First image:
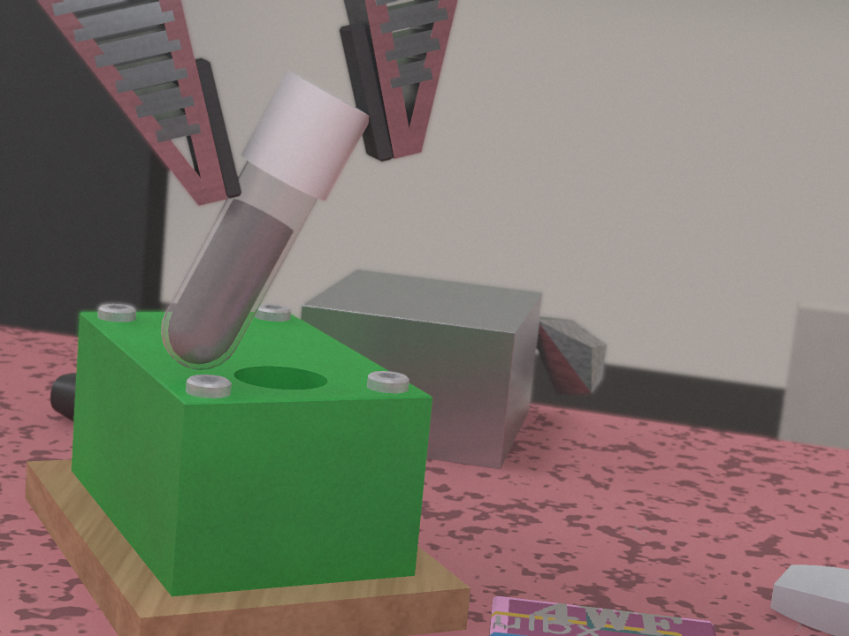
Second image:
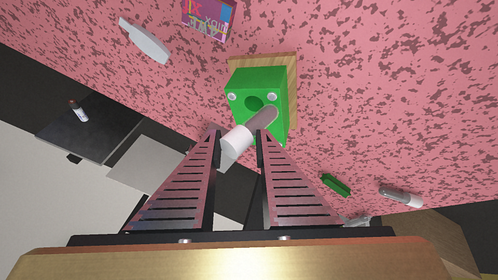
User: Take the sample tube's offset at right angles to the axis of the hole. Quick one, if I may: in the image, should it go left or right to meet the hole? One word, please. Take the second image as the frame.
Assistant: left
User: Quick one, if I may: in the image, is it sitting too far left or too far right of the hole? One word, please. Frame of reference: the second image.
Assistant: right
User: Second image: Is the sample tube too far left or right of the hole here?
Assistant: right
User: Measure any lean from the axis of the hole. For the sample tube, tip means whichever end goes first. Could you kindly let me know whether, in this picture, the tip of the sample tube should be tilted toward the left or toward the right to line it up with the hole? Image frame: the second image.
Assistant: The tip should be tilted toward the left.
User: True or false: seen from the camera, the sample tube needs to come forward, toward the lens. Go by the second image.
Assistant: False
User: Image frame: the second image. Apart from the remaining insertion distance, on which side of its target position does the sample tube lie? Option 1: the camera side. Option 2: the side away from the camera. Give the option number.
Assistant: 1
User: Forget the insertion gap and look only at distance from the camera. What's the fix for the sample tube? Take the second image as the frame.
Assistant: Move it away from the camera.
